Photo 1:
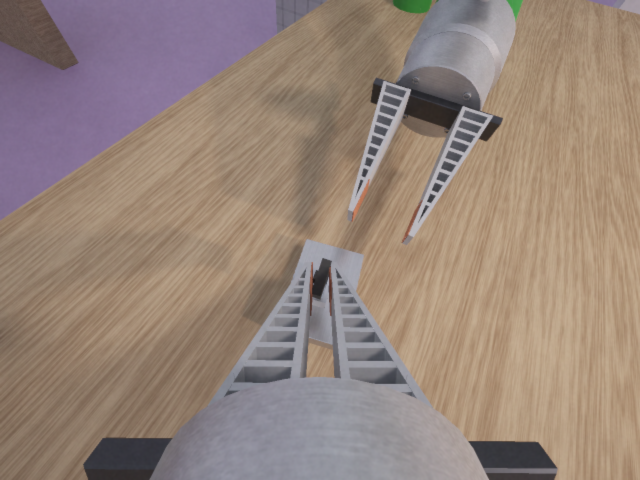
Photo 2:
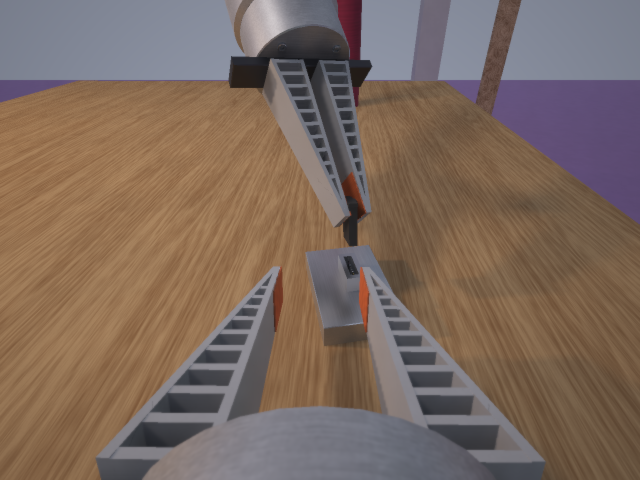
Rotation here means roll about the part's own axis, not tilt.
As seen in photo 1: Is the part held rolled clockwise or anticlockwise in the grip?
Clockwise
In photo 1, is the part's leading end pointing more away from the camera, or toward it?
Away
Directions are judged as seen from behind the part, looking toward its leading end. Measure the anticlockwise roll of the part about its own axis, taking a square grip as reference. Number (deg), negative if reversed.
-18
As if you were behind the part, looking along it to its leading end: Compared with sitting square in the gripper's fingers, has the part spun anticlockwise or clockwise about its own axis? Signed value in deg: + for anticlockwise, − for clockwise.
-18
